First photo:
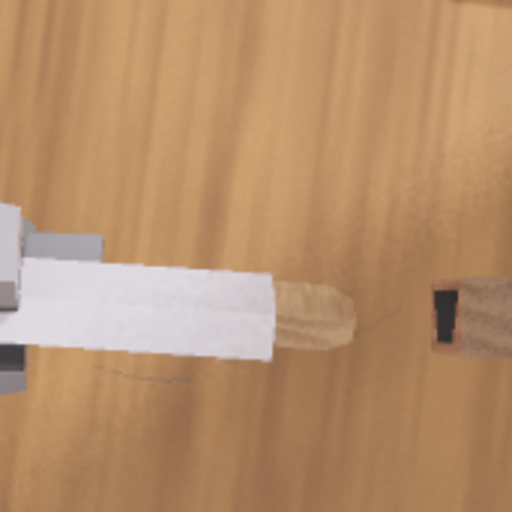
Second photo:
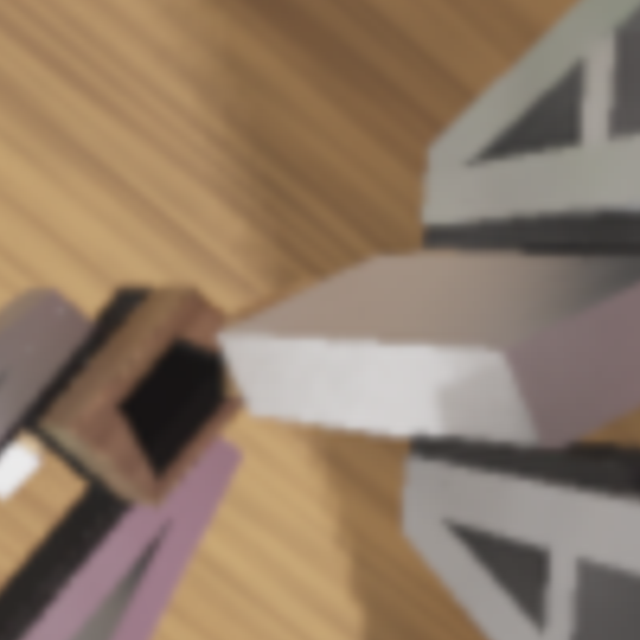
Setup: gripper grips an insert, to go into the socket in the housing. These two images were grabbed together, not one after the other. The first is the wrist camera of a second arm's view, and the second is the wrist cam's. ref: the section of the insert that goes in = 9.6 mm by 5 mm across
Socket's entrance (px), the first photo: [445, 316]
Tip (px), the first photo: [351, 321]
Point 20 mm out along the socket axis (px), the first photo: [271, 315]
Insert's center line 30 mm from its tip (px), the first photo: [98, 304]
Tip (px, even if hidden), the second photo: [262, 331]
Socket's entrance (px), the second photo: [176, 397]
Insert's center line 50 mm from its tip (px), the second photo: [622, 351]
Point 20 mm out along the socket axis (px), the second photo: [257, 409]
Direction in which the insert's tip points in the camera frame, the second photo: [-0.15, -0.09, 0.98]
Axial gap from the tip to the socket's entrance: 9.7 mm
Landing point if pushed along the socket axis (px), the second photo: [222, 329]
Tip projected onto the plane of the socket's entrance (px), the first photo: [432, 322]
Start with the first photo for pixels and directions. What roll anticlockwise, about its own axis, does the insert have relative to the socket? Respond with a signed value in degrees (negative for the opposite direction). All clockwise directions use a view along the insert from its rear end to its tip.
-24
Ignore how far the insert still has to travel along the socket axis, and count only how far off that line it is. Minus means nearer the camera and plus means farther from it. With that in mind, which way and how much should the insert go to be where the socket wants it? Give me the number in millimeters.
-5.9 mm
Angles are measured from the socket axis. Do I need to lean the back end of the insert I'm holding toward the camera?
Yes.
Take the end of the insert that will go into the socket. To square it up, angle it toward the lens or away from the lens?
Away from the lens
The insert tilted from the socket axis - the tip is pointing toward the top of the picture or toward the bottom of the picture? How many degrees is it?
Down, 3°
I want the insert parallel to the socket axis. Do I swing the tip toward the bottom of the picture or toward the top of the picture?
Up
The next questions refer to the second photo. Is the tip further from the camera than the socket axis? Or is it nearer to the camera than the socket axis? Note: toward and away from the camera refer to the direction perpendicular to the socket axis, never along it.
Further
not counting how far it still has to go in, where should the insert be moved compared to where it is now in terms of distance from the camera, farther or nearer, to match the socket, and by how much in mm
nearer, 2.9 mm
